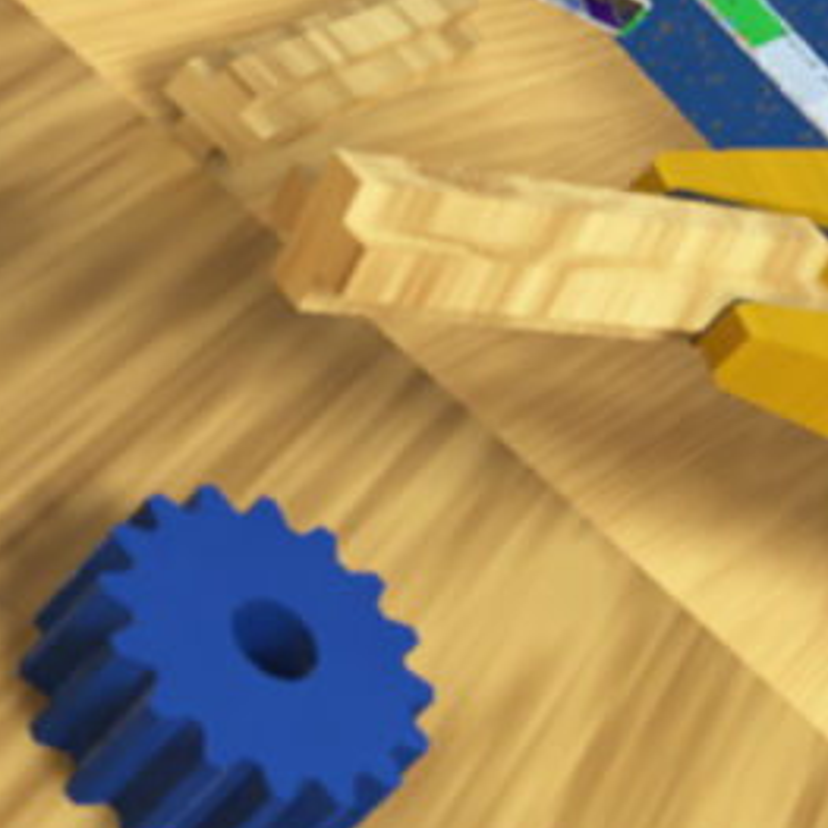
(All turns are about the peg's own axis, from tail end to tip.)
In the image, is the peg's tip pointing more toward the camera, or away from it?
toward

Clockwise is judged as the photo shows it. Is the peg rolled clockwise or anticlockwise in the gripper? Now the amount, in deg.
anticlockwise, 14.8 deg
